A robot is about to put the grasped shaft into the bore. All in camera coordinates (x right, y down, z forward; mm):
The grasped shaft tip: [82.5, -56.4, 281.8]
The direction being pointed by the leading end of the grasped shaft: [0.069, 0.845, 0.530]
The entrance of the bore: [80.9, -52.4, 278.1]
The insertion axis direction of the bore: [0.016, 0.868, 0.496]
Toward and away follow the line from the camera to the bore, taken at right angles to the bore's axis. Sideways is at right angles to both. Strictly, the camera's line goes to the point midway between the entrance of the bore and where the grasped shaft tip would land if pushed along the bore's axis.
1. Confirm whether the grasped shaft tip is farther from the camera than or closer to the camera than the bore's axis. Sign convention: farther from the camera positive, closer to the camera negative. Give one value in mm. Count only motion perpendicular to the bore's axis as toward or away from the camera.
5.4
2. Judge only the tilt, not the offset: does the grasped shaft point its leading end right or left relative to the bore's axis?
Right
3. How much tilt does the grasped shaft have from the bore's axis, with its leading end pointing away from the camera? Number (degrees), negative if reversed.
3
